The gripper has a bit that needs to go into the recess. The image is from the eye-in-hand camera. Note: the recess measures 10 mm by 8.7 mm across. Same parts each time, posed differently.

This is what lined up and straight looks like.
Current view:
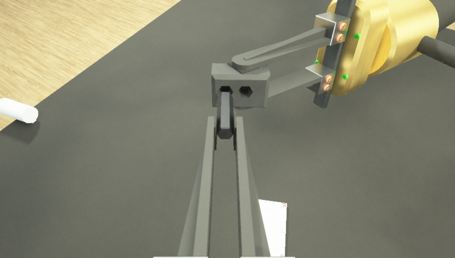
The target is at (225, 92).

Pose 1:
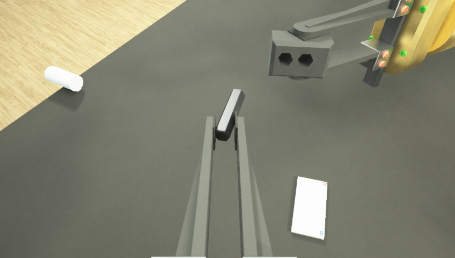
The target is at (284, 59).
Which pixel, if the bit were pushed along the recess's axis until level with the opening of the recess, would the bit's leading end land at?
(239, 76)
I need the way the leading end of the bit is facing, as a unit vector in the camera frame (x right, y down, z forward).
[0.27, -0.70, 0.65]

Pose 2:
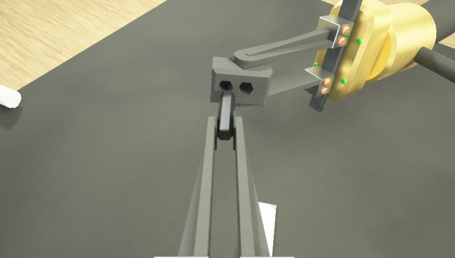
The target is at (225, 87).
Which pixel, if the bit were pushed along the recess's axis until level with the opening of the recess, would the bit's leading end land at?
(227, 92)
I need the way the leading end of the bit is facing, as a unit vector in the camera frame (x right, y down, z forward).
[0.05, -0.68, 0.73]

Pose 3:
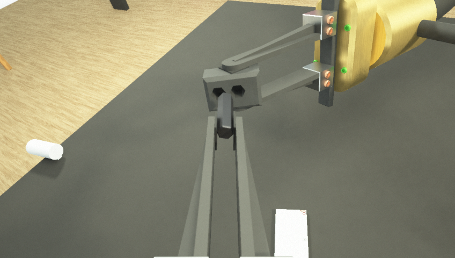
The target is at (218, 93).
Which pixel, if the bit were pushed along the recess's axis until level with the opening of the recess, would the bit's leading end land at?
(226, 91)
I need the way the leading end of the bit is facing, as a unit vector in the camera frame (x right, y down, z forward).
[0.00, -0.59, 0.81]

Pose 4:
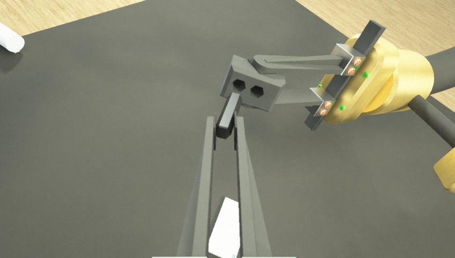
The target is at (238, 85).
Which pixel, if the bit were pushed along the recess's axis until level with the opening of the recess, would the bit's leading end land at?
(236, 89)
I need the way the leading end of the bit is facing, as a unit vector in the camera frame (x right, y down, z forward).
[0.21, -0.59, 0.78]

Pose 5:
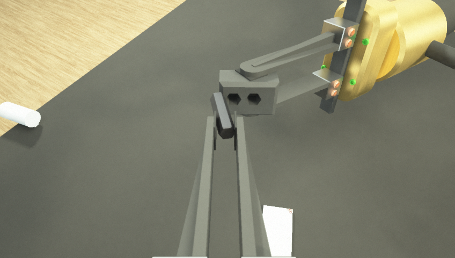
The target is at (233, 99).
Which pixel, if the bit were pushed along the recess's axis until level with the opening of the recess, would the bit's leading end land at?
(217, 97)
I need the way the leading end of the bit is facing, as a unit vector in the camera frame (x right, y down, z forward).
[-0.18, -0.60, 0.78]
